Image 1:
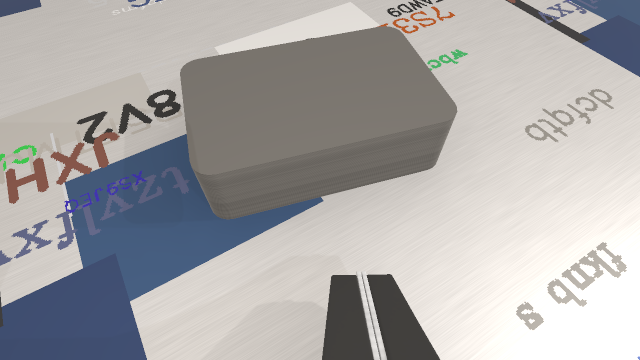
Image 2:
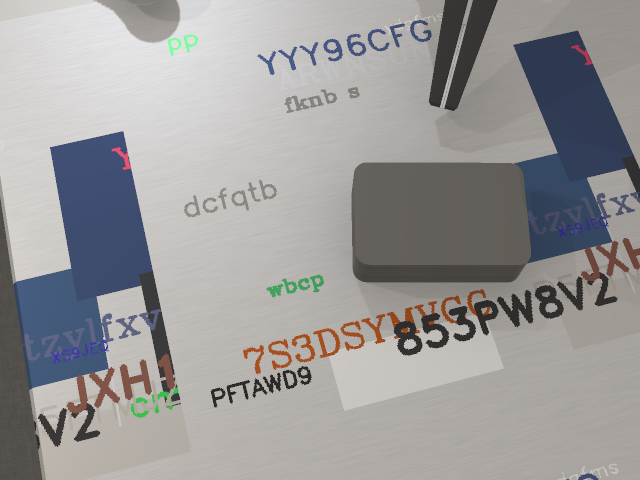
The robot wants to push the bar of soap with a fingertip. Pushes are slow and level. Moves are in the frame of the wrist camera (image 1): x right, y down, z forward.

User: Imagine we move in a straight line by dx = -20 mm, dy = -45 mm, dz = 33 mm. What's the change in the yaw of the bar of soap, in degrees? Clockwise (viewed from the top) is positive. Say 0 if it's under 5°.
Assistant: 21

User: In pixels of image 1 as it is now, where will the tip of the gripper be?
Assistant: (289, 128)

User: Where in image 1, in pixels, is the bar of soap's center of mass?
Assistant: (312, 114)

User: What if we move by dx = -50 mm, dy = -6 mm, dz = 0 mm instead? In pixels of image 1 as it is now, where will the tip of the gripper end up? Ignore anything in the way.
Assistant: (156, 269)

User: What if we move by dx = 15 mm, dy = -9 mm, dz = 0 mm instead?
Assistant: (421, 255)

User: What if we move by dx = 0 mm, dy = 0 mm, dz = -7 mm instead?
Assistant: (364, 302)

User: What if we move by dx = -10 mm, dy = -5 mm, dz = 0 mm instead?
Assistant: (318, 271)
